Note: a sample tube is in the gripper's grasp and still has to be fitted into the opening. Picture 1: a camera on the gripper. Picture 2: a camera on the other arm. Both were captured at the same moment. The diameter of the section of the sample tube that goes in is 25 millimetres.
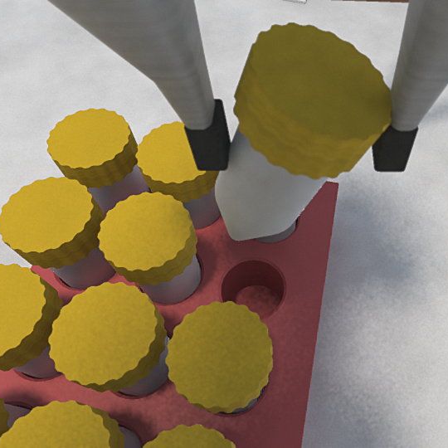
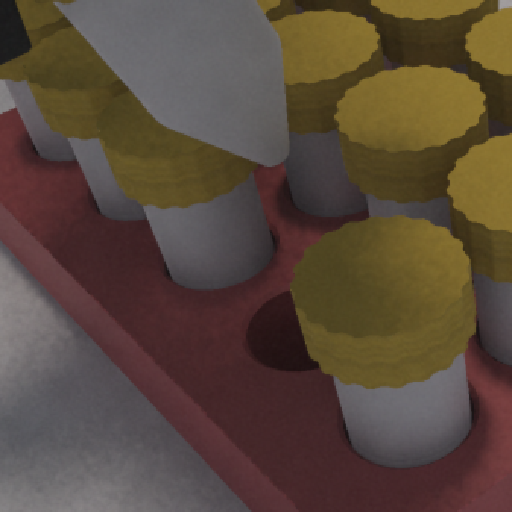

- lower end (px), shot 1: (237, 232)
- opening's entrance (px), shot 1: (252, 287)
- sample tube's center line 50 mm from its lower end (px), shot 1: (294, 133)
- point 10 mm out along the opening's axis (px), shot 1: (251, 278)
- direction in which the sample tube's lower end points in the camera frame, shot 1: [-0.38, 0.47, 0.80]
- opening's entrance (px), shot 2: (305, 323)
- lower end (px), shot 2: (274, 152)
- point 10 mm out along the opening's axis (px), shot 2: (296, 289)
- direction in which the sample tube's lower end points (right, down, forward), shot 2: [0.27, 0.43, 0.86]
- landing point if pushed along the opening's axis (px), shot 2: (319, 319)
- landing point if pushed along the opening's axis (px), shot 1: (246, 283)

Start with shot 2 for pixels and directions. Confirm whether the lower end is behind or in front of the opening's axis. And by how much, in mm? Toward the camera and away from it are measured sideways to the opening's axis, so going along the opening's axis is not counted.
0 mm

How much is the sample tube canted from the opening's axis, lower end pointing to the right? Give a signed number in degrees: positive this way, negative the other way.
+16

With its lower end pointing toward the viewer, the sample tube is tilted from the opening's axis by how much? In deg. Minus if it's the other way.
-11

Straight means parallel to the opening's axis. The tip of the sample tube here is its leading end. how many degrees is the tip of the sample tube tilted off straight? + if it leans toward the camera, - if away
-11°

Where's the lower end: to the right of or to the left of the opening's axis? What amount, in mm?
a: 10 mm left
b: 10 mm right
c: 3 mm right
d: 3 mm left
c

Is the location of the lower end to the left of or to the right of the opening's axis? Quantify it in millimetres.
right, 3 mm
